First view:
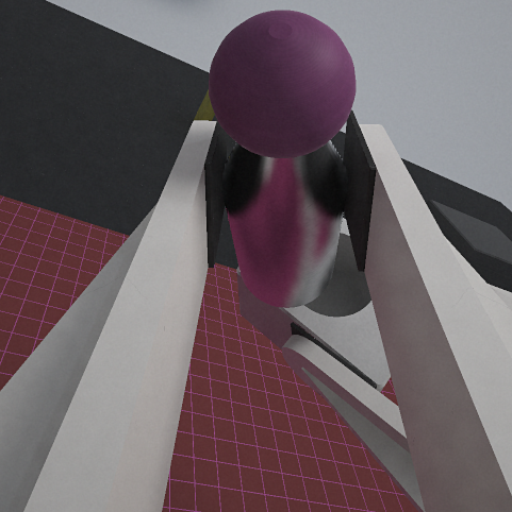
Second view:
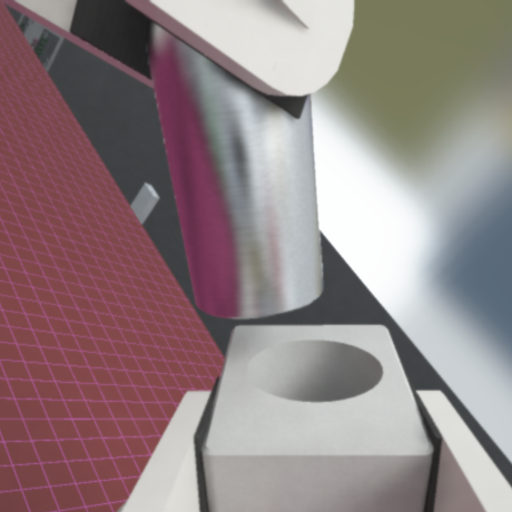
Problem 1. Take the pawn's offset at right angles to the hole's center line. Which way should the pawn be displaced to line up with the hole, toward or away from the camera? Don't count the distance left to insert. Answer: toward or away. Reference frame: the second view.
toward
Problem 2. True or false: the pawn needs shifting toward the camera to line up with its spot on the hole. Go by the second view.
True
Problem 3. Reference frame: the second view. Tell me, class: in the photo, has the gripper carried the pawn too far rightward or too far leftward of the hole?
It has carried it too far leftward.
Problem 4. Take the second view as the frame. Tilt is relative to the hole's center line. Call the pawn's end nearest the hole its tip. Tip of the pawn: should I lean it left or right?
Left.
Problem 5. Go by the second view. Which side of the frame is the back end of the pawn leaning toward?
Left
